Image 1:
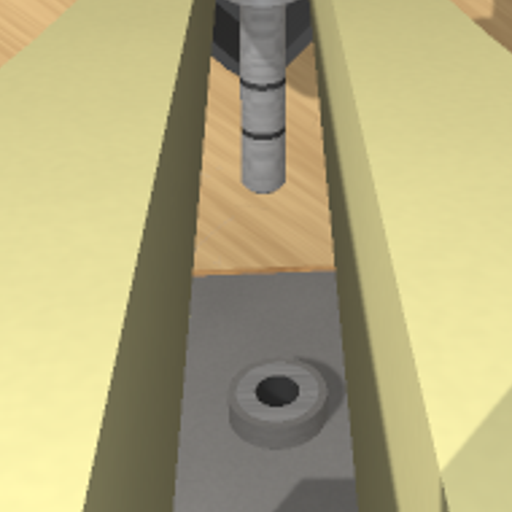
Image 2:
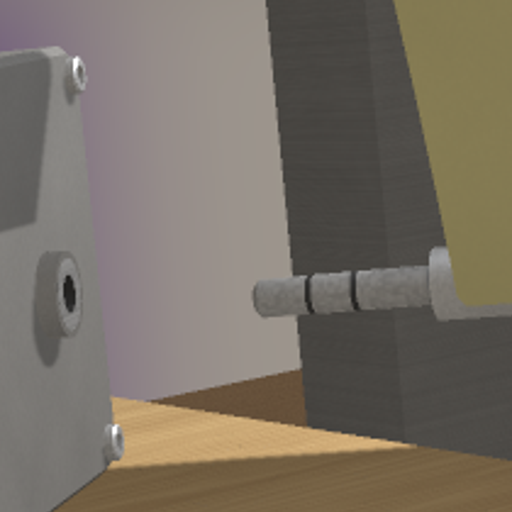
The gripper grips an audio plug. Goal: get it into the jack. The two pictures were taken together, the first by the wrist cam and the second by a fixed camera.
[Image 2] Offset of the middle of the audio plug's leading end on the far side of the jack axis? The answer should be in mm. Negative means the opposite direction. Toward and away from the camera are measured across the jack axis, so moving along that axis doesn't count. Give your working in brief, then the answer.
Image 2: leading end at (256, 299), jack at (69, 294)
Image 1: leading end at (263, 185), jack at (277, 391)
Let g be the gap along the axis, d the offset away from image 2's camera, and s the offset downward in image 2
s ≈ 2.8 mm
In image 2 it looks 30.7 mm out along the axis: 0.95 g + 0.31 d = 30.7
In image 1 it looks -0.8 mm across the axis (right is positive): -0.99 d + 0.15 s = -0.8
Solving: g = 31.9 mm, d = 1.2 mm
So: 1.2
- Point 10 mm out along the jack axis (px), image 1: (275, 332)
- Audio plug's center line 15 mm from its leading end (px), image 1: (263, 90)
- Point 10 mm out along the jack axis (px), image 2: (126, 290)
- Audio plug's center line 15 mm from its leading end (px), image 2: (345, 291)
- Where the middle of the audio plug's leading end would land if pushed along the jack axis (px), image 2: (72, 310)
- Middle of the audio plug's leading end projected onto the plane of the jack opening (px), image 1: (271, 377)
